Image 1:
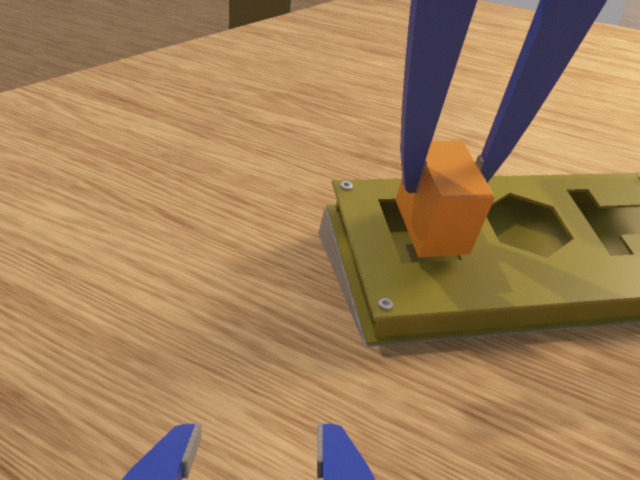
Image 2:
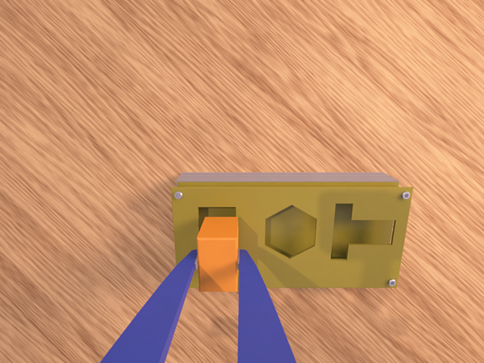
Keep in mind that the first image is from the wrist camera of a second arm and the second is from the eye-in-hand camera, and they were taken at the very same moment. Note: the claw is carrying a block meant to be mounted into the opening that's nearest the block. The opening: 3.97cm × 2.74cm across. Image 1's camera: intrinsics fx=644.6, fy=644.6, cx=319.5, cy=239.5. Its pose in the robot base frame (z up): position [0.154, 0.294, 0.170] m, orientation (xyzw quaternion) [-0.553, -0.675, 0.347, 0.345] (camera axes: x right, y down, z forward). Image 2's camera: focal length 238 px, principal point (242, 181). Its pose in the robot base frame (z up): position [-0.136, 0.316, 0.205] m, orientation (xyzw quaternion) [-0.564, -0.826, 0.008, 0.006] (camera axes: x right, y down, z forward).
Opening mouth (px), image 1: (418, 228)
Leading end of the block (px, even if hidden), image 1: (431, 227)
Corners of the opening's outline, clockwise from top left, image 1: (377, 199), (433, 197), (462, 259), (401, 263)
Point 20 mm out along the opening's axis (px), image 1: (429, 194)
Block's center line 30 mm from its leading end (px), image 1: (449, 174)
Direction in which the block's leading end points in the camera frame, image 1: [-0.13, 0.70, 0.71]
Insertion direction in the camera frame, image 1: [-0.13, 0.70, 0.71]
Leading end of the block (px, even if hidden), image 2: (222, 239)
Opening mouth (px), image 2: (217, 232)
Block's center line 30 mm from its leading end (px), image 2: (218, 262)
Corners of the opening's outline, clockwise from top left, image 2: (197, 206), (235, 206), (236, 257), (199, 257)
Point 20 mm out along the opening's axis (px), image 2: (214, 245)
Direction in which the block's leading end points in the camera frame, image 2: [0.00, -0.22, 0.97]
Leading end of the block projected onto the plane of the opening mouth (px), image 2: (222, 237)
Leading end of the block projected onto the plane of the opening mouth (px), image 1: (428, 233)
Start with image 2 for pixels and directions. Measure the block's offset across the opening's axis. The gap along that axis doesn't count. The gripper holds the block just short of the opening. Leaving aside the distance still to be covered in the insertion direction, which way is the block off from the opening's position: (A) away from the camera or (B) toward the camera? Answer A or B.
A
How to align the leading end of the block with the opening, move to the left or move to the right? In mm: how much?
Left, 4 mm
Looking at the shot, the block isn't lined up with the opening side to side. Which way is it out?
Right
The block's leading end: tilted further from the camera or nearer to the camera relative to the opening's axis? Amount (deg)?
0°
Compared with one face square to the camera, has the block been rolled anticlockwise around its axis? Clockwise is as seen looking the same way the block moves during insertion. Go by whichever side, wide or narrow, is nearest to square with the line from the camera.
Yes
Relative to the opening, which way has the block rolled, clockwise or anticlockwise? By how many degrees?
0°
